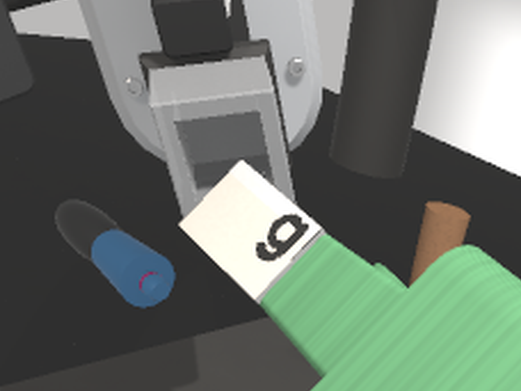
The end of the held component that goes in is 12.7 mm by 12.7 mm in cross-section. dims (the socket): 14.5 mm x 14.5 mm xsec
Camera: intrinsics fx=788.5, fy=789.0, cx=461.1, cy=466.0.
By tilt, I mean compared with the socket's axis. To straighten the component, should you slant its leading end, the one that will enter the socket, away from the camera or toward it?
away
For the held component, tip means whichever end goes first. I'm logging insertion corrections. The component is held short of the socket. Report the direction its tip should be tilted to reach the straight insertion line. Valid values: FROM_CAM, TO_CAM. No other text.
FROM_CAM
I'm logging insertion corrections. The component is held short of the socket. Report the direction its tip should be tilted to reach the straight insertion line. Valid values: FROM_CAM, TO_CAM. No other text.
FROM_CAM
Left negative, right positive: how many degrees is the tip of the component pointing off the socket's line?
-27°
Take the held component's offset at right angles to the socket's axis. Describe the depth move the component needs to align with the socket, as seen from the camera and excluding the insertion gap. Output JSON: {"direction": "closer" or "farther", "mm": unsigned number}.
{"direction": "farther", "mm": 4.4}
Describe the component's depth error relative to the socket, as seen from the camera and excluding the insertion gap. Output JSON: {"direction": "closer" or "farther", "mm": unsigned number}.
{"direction": "closer", "mm": 4.4}
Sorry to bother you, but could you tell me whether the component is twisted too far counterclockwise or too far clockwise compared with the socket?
Counterclockwise
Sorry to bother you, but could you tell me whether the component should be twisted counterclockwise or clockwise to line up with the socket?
Clockwise
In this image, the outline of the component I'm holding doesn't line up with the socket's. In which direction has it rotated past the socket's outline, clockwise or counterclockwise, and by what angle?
Counterclockwise, 27°.
